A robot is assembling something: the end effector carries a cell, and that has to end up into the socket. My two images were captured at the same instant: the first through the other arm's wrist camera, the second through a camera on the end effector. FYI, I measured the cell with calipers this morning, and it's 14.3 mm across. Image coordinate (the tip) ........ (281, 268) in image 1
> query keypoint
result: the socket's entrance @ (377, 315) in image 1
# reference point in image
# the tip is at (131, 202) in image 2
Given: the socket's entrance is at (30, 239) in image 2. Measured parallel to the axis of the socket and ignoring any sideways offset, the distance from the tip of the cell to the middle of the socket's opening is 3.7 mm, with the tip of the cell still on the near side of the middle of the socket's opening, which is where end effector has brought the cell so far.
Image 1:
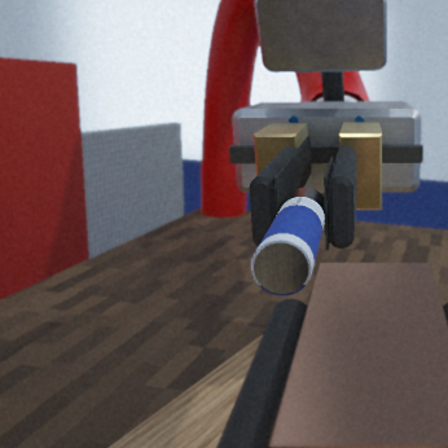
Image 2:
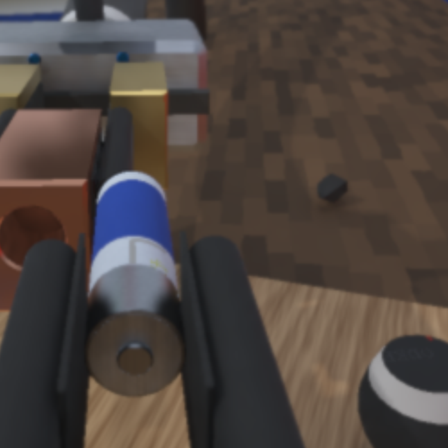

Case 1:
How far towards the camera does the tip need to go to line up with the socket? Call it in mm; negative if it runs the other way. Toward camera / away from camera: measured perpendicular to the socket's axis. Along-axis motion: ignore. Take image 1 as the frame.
-5.2
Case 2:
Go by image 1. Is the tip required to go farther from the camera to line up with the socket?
yes
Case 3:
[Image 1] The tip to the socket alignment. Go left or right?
right
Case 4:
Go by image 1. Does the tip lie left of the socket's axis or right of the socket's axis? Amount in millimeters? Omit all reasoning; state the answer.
24.0 mm left
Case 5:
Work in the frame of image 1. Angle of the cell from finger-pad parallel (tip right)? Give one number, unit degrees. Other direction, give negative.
0
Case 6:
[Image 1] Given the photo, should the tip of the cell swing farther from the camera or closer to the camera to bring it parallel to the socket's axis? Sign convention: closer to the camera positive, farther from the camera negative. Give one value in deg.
-1
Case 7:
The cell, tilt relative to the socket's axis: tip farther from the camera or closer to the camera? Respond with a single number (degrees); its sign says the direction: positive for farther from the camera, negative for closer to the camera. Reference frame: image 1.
-1
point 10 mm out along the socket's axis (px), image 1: (377, 295)
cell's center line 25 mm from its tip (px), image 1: (295, 232)
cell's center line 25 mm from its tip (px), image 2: (133, 263)
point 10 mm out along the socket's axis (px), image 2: (23, 262)
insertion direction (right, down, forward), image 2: [0.01, -0.24, 0.97]
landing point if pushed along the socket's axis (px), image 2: (131, 195)
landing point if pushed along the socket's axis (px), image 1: (278, 275)
